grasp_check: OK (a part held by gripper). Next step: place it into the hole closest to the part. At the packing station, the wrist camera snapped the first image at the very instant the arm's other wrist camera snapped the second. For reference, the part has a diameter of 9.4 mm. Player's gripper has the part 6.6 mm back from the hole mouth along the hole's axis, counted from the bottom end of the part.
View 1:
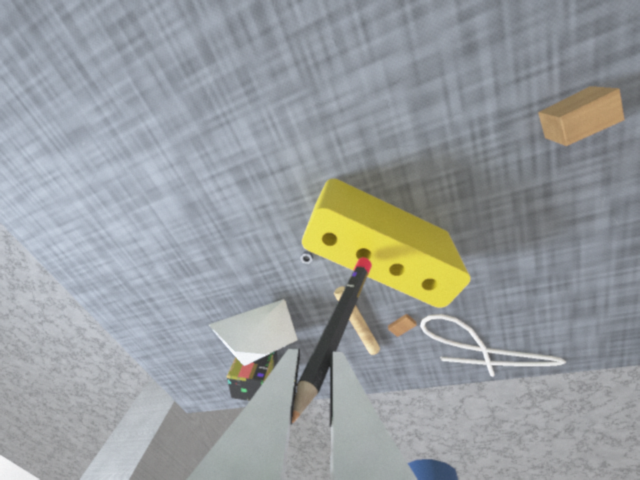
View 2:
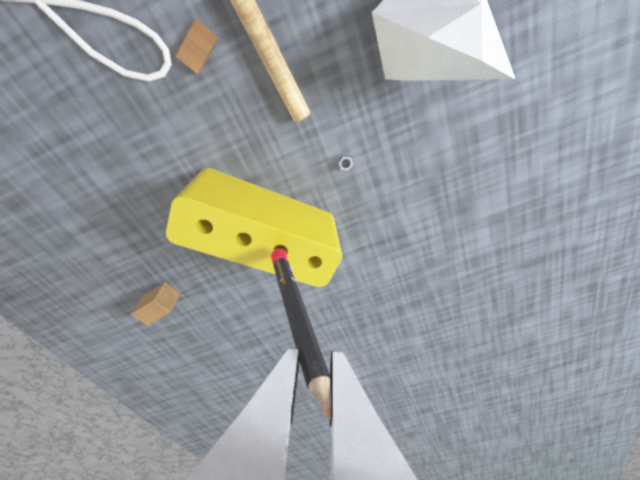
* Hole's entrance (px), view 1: x=363, y=254
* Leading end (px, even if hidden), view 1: x=364, y=263
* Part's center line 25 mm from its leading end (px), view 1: x=353, y=287
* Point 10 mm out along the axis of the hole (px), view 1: x=363, y=263
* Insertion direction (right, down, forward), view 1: [0.14, -0.50, 0.86]
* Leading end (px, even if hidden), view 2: x=277, y=254
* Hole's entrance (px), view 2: x=280, y=251
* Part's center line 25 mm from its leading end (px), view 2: x=285, y=278
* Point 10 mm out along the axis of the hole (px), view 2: x=279, y=260
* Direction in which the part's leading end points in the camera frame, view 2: [-0.29, -0.49, 0.82]
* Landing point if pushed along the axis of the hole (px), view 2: x=278, y=248
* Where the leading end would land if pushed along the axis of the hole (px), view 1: x=364, y=257

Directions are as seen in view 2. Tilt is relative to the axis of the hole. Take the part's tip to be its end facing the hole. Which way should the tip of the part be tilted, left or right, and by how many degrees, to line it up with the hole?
Right, 13.4 degrees

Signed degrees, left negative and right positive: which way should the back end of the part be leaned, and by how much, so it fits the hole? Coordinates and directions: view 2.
-13.4°

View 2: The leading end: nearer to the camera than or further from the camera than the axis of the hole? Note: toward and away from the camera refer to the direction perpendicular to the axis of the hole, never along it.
Nearer

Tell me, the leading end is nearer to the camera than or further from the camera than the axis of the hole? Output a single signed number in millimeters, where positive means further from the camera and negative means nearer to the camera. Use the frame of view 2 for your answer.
-1.8

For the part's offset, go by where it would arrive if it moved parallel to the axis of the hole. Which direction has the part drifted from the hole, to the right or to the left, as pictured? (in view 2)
It has drifted to the left.

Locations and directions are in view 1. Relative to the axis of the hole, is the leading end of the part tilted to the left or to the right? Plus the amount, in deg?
13.4 degrees right
